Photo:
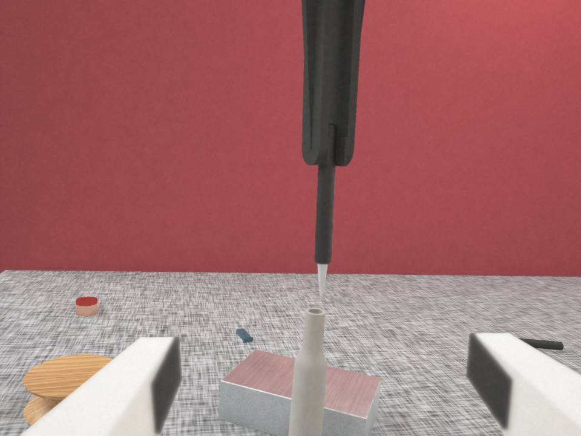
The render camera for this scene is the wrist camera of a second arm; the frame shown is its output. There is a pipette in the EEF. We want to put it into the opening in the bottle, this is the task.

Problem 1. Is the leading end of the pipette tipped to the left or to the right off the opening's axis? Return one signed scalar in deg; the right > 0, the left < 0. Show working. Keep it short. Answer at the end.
Leading end at (321, 298)
50 mm back along its center line: (324, 211)
If it were straight, that would be at (328, 212)
The difference has a component of 3.8 px to the left
At about 1.78 px/mm, that's 3.8 / 1.78 = 2.1 mm
Its upper end leans asin(2.1 / 50) = 2° that way, so its leading end points to the right
Answer: +2
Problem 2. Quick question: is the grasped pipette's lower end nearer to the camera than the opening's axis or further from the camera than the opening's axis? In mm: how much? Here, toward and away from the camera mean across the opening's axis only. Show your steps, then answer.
Leading end at (321, 298), opening at (315, 311)
Gap along the axis ≈ 10.2 mm
Pushed straight in, it lands at (319, 315)
Its miss has a component of 3.7 px nearer to the camera
Scale that way ≈ 0.58 px/mm
Offset = 3.7 / 0.58 = 6.4 mm
Answer: nearer, 6.4 mm
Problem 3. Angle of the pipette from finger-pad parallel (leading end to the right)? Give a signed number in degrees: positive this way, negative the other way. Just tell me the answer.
0
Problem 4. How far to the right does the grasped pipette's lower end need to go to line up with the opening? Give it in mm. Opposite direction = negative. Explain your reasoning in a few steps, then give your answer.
Leading end at (321, 298), opening at (315, 311)
Gap along the axis ≈ 10.2 mm
Pushed straight in, it lands at (319, 315)
Its miss has a component of 4.6 px to the right
Scale that way ≈ 1.72 px/mm
Offset = 4.6 / 1.72 = 2.7 mm
Answer: -2.7
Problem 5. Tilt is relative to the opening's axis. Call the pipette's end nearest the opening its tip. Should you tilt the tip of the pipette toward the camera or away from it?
away
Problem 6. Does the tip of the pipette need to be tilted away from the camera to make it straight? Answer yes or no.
yes
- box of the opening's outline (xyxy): [308, 308, 322, 313]
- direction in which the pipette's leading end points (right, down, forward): [-0.04, 1.00, 0.07]
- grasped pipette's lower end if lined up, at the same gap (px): (316, 294)
